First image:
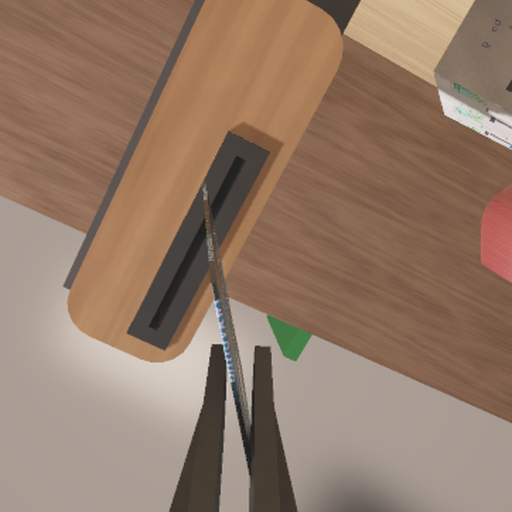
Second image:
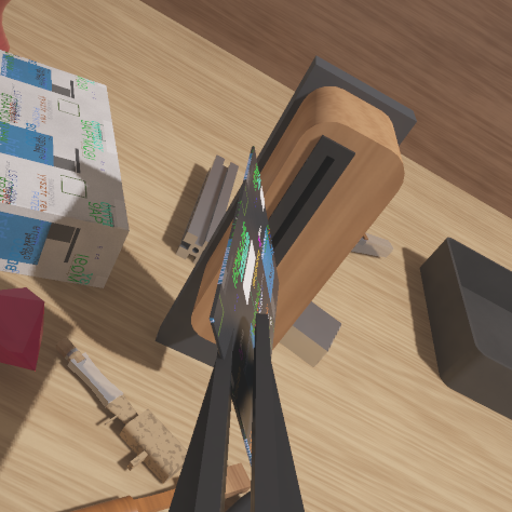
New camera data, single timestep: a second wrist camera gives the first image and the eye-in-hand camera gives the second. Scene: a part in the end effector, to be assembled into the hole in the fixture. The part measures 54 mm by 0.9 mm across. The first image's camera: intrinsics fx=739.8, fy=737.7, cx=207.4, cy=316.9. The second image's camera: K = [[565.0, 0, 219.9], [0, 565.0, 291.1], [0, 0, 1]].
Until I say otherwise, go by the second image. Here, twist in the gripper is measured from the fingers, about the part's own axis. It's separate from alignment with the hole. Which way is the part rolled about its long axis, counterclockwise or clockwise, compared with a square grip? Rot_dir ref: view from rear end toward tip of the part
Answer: counterclockwise
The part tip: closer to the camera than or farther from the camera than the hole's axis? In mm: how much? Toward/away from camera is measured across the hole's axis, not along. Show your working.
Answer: The second image: tip at [266, 219], hole at [288, 220]
The first image: tip at [222, 277], hole at [195, 246]
Let g be the gap along the axis, d the offset away from the second image's camera, and s the offset to the right in the second image
s ≈ -7.8 mm
In the second image it looks 0.3 mm out along the axis: 0.5 g + 0.87 d + 0.03 s = 0.3
In the first image it looks 8.5 mm out along the axis: 0.26 g - 0.96 d - 0.07 s = 8.5
Solving: g = 10.5 mm, d = -5.4 mm
Answer: 5.4 mm closer
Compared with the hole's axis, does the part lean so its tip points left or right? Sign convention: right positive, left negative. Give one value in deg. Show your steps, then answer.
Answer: Tip at [266, 219]
50 mm back along its center line: [252, 310]
If it were straight, that would be at [252, 310]
The difference has a component of 0.0 px left
At about 3.65 px/mm, that's 0.0 / 3.65 = 0.0 mm
Its rear end leans asin(0.0 / 50) = 0° that way
Answer: 0
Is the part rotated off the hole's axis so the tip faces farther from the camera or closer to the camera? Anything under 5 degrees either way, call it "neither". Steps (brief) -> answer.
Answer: If it were straight, the part would be seen about 30° from end-on
It's seen about 30° from end-on
Its rear end leans 30 - 30 = 0°
Answer: neither
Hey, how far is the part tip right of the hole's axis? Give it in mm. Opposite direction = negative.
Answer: -7.8
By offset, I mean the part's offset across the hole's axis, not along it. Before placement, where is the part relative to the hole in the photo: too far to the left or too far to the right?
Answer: It's too far to the left.
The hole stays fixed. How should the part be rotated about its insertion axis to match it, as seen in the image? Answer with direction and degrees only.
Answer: clockwise 38 degrees
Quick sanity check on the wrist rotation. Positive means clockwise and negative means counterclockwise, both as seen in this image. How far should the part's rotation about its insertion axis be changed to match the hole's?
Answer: 38°
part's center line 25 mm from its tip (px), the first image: [227, 308]
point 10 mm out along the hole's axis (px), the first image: [195, 256]
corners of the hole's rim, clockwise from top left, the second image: [327, 155], [335, 159], [256, 276], [249, 272]
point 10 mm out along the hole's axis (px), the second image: [287, 235]
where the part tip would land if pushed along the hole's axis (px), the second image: [268, 205]
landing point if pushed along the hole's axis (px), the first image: [221, 266]
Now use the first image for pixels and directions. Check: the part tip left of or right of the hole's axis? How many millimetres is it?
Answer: 7.0 mm right
